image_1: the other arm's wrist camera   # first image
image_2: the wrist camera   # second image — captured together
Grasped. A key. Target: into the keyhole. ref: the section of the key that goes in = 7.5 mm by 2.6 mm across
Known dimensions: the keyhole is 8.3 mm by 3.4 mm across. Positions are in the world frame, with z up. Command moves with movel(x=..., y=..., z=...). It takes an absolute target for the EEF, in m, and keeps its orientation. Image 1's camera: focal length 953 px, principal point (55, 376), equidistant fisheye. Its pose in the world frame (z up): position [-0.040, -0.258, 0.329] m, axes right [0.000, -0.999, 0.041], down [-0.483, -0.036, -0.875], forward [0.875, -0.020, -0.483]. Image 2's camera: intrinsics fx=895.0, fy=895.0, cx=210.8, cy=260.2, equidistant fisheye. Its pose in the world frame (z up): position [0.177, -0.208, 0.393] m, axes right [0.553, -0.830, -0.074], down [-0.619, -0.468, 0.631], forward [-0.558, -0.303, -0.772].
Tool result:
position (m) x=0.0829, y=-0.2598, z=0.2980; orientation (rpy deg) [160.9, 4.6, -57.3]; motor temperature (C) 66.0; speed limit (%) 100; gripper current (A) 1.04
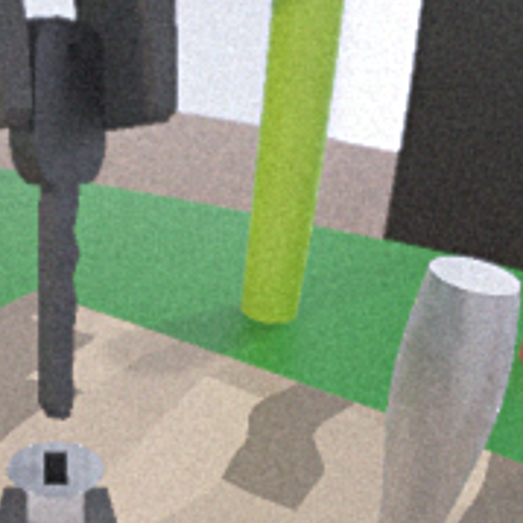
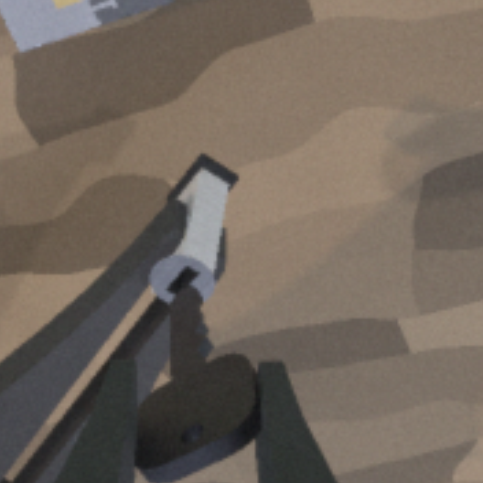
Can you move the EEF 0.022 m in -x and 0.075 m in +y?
movel(x=0.0609, y=-0.1848, z=0.2980)
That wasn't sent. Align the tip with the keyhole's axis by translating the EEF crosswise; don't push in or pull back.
movel(x=0.0796, y=-0.2593, z=0.2980)
